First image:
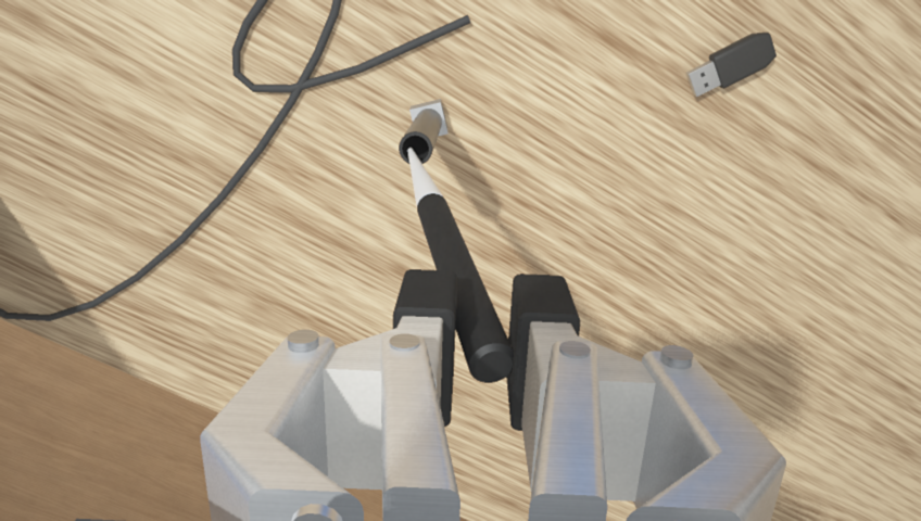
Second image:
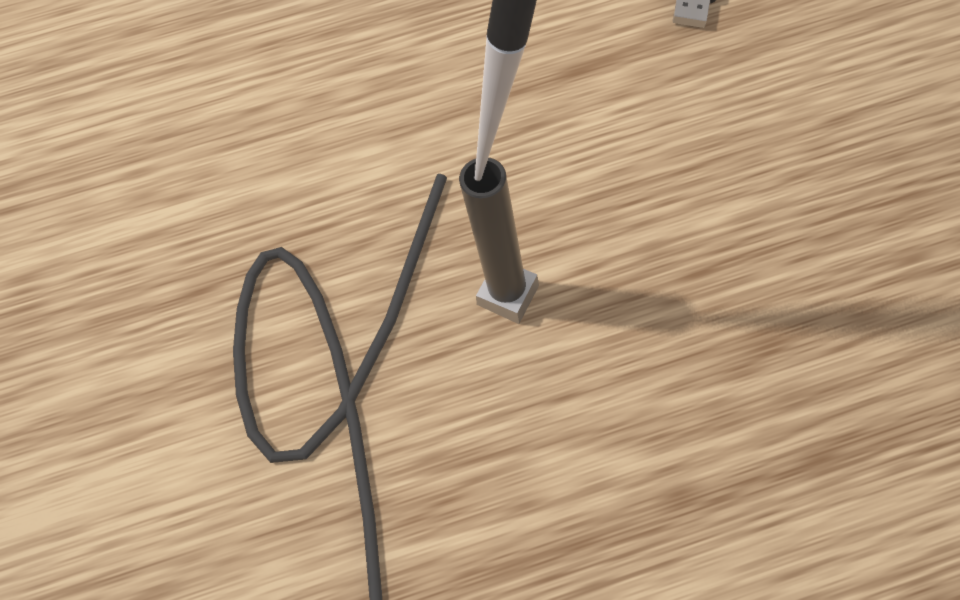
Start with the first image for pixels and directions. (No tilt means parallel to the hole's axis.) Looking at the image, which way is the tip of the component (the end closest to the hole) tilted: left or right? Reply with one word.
left
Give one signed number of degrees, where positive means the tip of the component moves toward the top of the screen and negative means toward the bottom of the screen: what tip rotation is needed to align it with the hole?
-7
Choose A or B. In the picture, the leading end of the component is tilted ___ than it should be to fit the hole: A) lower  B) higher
B
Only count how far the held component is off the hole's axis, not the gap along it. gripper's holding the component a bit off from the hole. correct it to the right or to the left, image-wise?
to the right
